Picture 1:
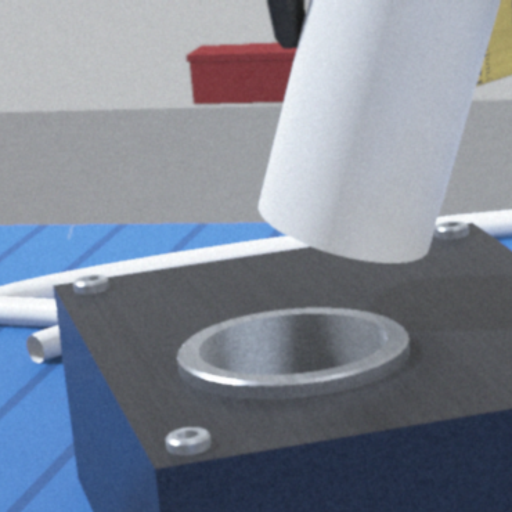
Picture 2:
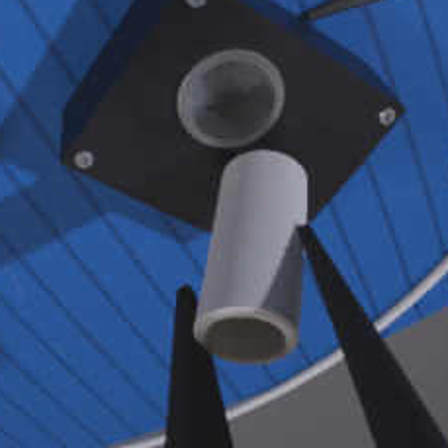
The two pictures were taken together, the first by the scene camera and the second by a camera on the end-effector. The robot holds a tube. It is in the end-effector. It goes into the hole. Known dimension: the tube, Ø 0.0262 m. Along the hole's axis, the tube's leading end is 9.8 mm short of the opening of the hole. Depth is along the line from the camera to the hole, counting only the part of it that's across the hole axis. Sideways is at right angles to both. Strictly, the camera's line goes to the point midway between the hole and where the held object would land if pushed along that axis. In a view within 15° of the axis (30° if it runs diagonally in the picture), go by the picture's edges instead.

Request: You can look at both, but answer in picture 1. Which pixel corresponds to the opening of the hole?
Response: [292, 343]

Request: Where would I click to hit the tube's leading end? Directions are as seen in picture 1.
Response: [344, 226]

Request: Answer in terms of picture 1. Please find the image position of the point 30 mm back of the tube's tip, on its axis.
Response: [396, 32]

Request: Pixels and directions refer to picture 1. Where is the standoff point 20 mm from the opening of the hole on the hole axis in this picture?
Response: [280, 204]

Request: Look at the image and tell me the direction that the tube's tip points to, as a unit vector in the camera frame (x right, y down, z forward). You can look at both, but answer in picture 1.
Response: [-0.24, 0.87, 0.44]

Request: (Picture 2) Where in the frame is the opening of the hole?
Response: [232, 101]

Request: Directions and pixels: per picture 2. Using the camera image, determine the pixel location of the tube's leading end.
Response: [264, 183]

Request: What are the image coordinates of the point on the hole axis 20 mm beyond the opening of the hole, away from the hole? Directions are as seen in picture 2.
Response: [246, 137]

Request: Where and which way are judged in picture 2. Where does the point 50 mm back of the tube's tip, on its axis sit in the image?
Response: [248, 320]

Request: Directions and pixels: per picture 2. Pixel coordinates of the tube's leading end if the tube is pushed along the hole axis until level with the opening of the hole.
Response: [257, 164]

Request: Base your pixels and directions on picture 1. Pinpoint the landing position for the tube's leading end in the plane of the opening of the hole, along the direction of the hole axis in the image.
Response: [348, 289]

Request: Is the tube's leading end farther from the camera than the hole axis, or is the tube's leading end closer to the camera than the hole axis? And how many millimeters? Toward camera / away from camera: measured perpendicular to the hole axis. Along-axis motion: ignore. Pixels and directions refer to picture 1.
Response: farther, 23.4 mm

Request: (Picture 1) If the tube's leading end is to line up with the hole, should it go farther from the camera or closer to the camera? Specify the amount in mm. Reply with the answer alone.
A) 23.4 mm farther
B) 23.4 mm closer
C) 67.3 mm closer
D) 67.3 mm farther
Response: B

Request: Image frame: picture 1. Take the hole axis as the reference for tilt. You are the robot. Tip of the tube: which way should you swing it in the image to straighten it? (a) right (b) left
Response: a

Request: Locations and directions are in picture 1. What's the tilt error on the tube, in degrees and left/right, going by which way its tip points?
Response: 18.2° left

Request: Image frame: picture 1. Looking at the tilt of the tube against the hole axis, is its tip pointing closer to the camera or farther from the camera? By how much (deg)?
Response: farther, 4.7°

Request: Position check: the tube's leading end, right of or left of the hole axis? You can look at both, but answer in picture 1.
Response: right
